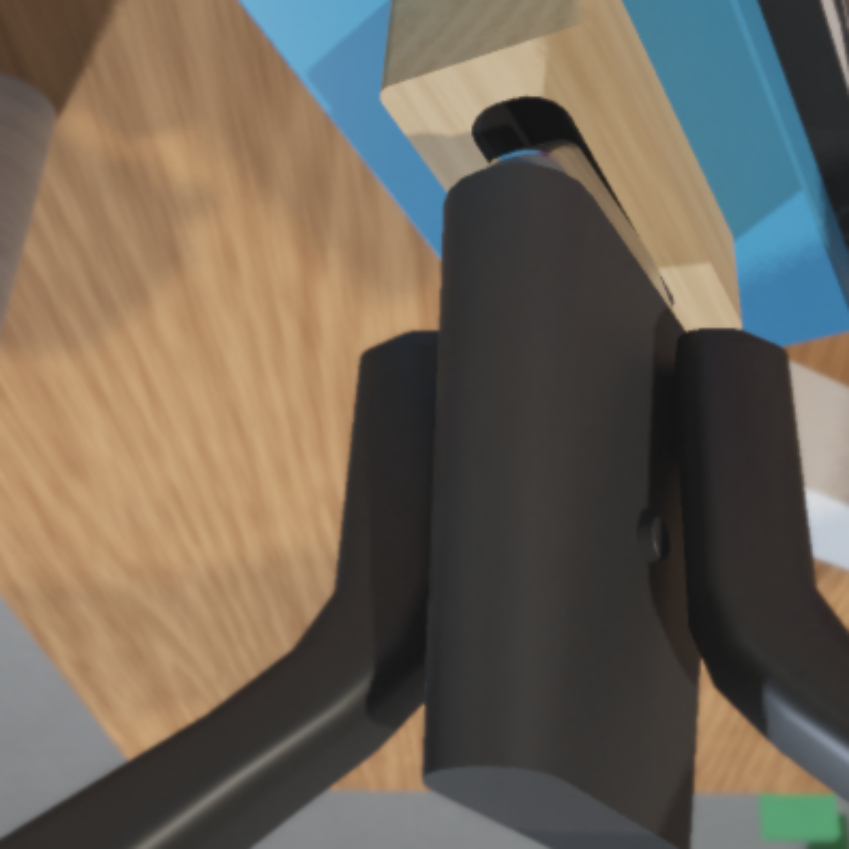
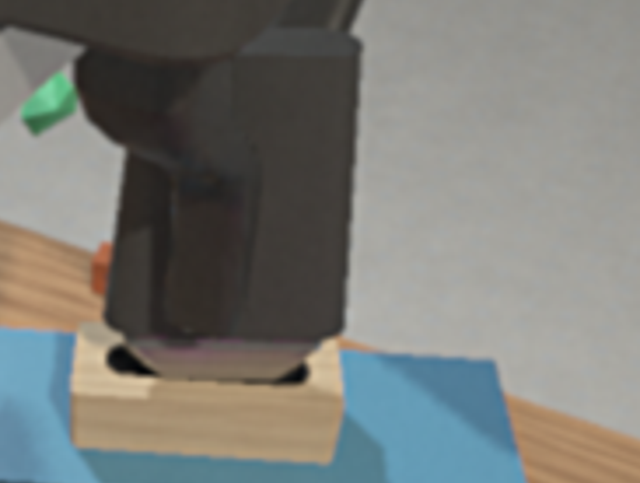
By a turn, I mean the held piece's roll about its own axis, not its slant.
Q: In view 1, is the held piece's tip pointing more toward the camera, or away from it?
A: away

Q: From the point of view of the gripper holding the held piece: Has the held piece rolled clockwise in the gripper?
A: no
